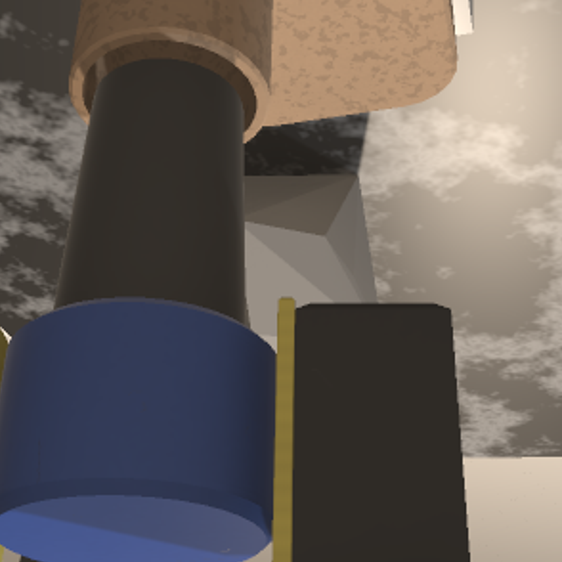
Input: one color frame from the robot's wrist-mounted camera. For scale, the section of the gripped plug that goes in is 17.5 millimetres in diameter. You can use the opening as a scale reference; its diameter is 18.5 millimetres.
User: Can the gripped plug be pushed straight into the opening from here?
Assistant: Yes. It's lined up and straight, so push it straight in.
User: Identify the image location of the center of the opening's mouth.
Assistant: (170, 101)
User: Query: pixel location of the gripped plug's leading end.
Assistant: (169, 109)
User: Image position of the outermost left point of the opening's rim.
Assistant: (82, 91)
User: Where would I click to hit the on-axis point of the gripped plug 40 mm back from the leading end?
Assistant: (137, 471)
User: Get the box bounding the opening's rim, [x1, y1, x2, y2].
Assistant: [82, 40, 256, 154]
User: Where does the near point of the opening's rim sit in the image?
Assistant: (175, 41)
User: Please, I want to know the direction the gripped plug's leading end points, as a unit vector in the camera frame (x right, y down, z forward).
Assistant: [0.00, -0.86, 0.51]
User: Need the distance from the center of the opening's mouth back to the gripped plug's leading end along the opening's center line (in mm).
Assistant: 1.2 mm
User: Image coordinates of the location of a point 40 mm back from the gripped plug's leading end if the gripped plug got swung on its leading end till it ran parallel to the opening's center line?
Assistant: (135, 470)
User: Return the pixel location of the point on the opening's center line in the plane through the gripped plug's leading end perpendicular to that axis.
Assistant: (169, 110)
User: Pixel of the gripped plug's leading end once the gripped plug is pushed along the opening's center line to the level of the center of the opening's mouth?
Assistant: (170, 100)
